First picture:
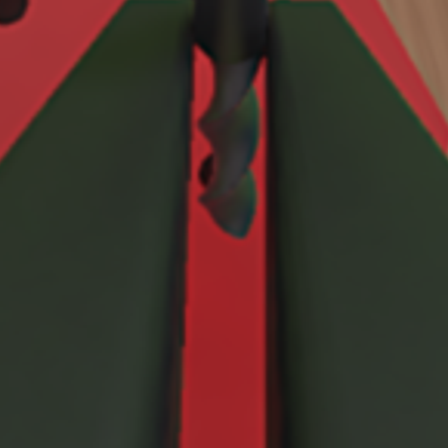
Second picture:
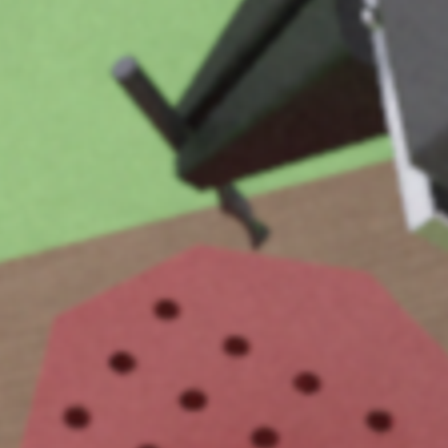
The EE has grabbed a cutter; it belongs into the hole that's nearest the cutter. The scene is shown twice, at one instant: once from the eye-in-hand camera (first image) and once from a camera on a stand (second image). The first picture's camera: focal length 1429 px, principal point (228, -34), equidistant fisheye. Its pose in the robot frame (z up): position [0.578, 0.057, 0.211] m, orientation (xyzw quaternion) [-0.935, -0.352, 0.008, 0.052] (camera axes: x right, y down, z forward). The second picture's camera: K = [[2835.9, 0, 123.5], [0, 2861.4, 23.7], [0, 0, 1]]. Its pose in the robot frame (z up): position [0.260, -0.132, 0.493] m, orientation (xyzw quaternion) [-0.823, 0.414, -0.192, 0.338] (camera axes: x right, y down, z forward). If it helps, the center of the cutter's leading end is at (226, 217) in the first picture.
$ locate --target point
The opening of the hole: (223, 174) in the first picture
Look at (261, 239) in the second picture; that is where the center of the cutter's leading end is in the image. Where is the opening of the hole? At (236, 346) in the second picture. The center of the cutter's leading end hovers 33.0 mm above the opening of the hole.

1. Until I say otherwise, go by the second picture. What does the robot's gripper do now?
Swing the cutter's back end 30° to the right and 7° further from the camera, pivoting on its leading end. Move the cutter 3 mm to the left. Then slide it straight in.
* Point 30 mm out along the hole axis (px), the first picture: (228, 187)
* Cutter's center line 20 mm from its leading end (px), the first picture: (228, 115)
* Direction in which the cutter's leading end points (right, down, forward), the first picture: [-0.01, 0.59, 0.81]
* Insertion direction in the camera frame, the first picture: [-0.02, 0.10, 0.99]
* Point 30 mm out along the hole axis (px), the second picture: (246, 249)
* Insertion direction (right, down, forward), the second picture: [-0.04, 0.72, 0.70]
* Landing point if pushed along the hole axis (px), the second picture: (250, 346)
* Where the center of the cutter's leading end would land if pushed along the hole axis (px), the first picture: (221, 197)
